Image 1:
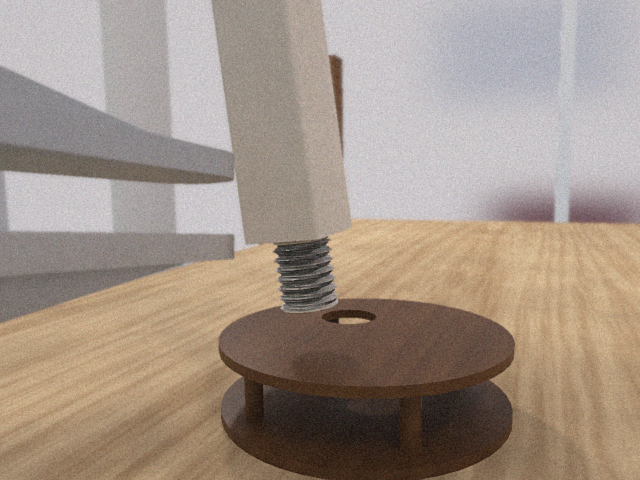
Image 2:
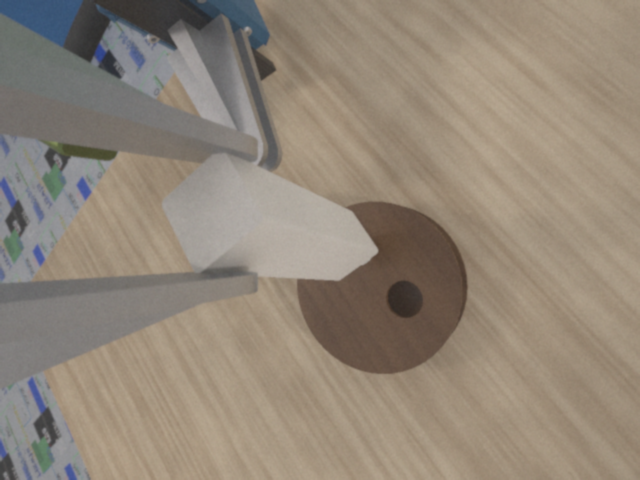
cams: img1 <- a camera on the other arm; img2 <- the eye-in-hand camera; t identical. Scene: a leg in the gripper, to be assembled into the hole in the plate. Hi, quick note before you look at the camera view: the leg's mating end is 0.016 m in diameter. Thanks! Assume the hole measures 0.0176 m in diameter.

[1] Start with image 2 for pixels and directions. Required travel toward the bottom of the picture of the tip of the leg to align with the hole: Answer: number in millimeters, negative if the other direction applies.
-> +27.7
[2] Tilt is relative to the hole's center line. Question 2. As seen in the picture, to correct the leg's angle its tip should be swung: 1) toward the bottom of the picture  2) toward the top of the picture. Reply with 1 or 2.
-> 2
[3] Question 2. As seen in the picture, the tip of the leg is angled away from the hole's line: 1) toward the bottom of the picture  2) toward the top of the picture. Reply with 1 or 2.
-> 1
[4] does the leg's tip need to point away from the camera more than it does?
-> no
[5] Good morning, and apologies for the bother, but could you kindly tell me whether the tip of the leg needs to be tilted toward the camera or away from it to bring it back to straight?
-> Toward
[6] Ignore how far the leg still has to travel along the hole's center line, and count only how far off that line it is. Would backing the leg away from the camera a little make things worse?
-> Yes
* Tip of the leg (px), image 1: [310, 306]
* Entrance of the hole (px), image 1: [348, 316]
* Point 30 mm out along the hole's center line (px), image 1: [348, 223]
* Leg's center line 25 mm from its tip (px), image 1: [297, 215]
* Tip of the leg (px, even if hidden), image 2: [357, 249]
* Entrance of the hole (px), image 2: [404, 299]
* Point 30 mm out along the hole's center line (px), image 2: [384, 309]
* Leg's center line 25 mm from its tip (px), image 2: [339, 244]
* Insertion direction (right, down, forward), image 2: [0.45, 0.00, 0.89]
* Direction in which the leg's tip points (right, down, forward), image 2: [0.39, 0.10, 0.92]
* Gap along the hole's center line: 10.4 mm
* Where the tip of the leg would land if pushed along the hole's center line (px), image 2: [365, 248]
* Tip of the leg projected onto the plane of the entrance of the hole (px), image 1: [310, 343]
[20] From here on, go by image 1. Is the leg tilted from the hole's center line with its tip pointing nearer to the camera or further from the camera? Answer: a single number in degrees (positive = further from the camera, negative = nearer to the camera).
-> 0
